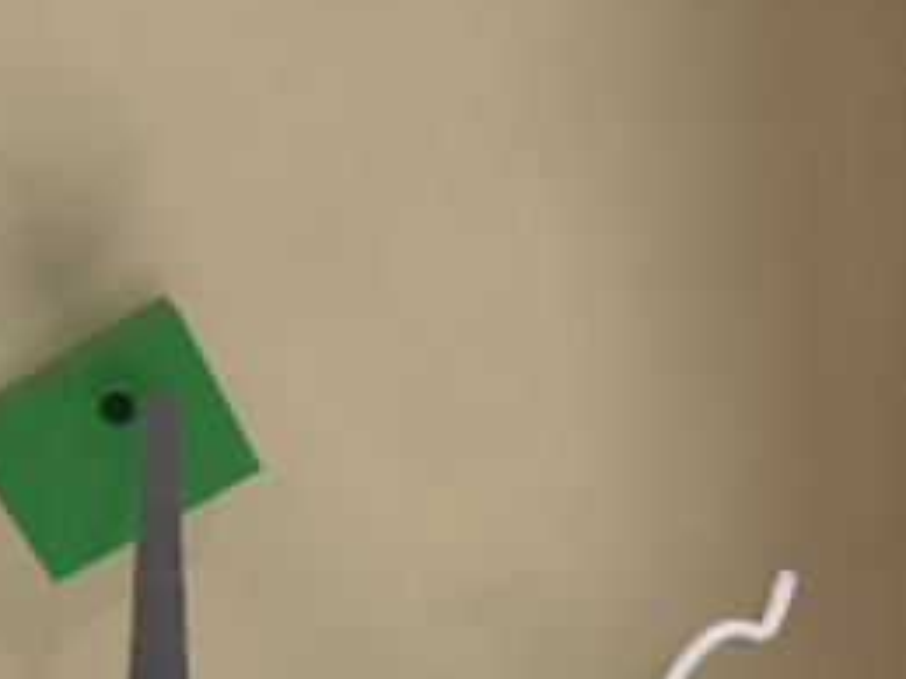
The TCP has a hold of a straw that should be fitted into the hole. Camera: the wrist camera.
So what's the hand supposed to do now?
Swing the straw's rear end 6° right and 5° up in the image, pivoting on its leading end. Shift the straw 11 mm left and 3 mm down in the image. Then guide it straight in.
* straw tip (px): (159, 404)
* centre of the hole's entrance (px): (116, 409)
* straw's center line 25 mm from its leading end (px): (159, 438)
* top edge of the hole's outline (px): (116, 390)
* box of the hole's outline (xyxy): [98, 391, 135, 427]
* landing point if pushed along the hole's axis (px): (156, 397)
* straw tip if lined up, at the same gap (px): (118, 415)
